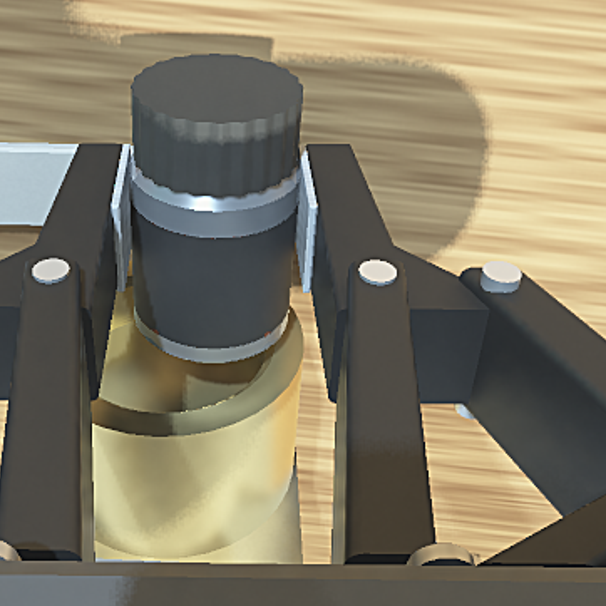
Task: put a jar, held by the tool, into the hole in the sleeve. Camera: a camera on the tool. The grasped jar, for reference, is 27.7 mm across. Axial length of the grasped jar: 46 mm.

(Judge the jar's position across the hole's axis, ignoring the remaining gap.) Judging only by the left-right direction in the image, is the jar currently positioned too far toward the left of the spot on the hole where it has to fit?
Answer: No

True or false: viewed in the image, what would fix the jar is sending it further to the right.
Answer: False

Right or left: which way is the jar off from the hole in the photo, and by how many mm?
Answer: Right, 7.9 mm
